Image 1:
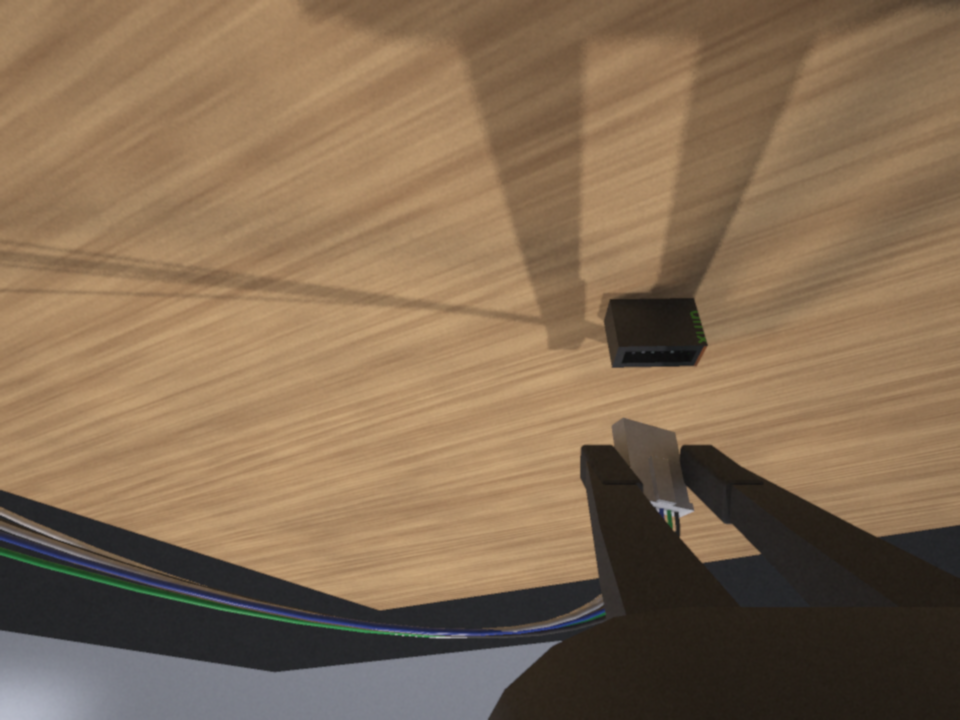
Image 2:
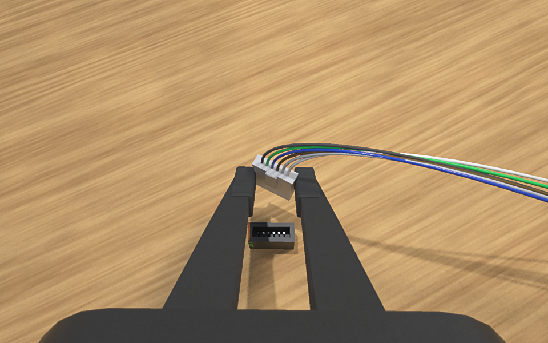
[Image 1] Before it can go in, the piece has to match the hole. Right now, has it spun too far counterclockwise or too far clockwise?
clockwise
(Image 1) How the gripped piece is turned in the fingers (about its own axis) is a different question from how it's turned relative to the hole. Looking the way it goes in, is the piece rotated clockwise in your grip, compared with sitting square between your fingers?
Yes
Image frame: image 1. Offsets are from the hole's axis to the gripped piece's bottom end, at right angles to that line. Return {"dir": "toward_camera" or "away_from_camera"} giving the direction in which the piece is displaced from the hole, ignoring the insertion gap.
{"dir": "away_from_camera"}
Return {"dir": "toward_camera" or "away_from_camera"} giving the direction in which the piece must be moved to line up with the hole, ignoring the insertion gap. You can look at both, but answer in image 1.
{"dir": "toward_camera"}
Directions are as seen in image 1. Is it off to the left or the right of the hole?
left
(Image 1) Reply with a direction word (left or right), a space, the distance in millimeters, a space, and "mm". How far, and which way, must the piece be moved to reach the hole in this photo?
right 8 mm
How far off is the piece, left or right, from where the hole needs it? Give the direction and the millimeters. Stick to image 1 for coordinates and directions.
8 mm left
